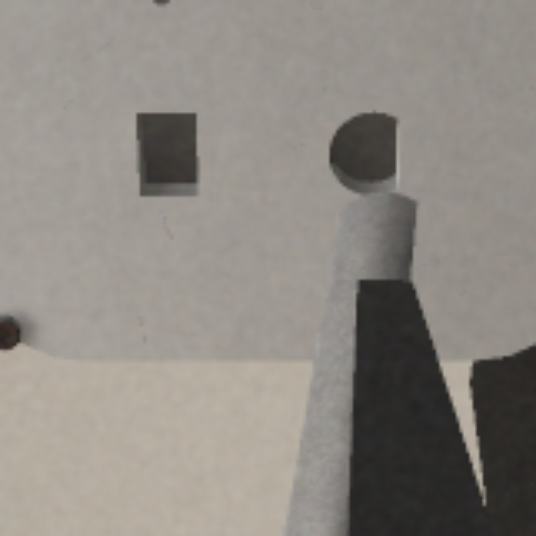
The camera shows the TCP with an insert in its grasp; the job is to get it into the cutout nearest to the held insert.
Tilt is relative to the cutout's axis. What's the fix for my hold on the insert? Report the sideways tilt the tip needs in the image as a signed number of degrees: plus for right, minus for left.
-11°

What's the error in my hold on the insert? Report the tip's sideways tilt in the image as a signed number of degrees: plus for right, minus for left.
11°

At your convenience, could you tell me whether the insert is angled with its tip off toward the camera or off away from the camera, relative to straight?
Toward

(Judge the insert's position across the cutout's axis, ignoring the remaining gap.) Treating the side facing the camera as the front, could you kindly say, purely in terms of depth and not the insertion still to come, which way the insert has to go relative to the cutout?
Toward the back

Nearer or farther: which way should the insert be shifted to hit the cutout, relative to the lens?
Farther

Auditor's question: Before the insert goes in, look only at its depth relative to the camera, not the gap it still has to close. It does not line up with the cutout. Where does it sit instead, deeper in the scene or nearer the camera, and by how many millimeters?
Nearer the camera, 0.8 mm
